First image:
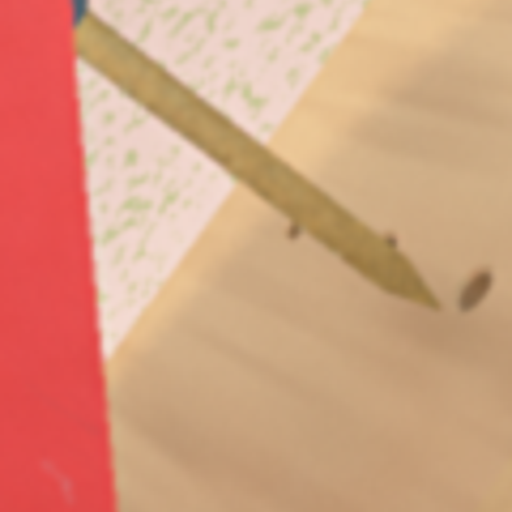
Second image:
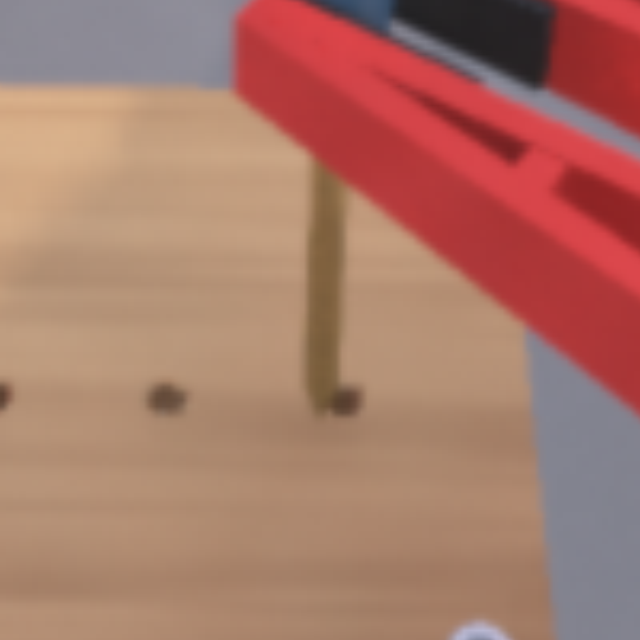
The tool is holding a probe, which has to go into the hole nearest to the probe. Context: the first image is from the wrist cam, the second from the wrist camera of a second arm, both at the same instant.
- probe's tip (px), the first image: [439, 308]
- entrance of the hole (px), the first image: [472, 288]
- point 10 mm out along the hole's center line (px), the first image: [360, 195]
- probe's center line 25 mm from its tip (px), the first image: [138, 76]
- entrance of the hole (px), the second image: [343, 398]
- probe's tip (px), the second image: [319, 417]
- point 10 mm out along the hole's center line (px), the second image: [349, 308]
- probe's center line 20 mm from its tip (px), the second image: [327, 234]
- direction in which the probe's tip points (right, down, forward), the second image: [-0.03, 0.69, 0.72]
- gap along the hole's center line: 0 mm
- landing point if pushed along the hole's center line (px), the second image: [319, 418]
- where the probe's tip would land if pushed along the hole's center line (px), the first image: [440, 309]
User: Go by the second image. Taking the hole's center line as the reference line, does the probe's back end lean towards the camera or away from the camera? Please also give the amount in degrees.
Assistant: towards, 1°
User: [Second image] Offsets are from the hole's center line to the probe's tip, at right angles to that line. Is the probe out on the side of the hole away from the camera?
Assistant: No
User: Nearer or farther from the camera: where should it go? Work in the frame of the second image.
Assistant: farther
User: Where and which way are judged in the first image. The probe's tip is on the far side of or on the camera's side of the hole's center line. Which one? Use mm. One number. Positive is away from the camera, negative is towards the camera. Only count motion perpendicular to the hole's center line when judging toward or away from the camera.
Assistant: +2
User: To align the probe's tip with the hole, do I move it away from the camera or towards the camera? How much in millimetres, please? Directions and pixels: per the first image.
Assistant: towards, 2 mm
